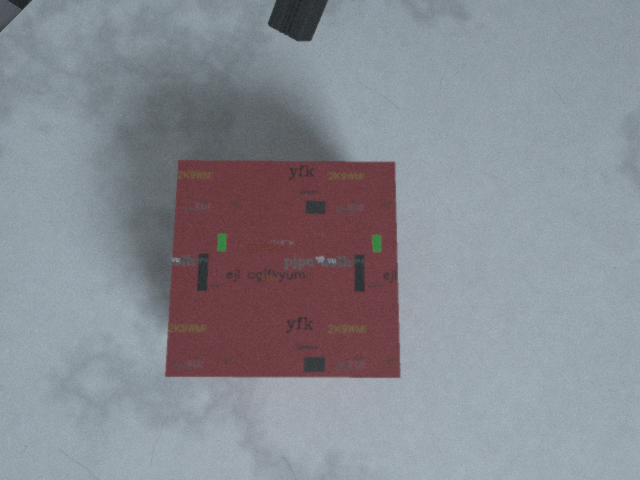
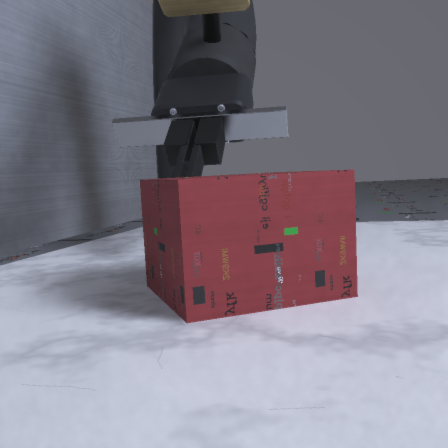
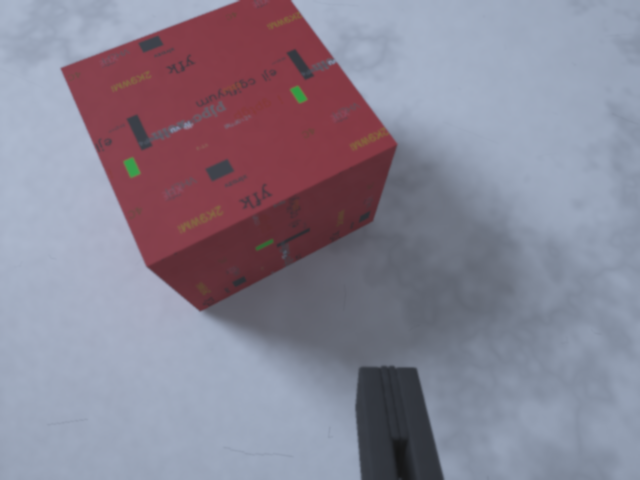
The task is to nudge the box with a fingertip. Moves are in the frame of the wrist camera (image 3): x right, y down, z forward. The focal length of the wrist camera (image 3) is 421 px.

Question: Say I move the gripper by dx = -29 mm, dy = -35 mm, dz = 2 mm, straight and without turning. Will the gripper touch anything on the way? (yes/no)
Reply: no

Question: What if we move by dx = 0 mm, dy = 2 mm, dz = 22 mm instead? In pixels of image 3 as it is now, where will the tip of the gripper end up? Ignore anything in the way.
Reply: (373, 368)

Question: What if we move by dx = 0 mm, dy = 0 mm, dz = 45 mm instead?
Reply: (363, 341)

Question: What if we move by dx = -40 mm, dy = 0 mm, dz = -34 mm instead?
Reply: (163, 462)

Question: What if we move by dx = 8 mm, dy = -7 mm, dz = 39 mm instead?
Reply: (390, 324)

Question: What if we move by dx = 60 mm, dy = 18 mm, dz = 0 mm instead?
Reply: (636, 461)
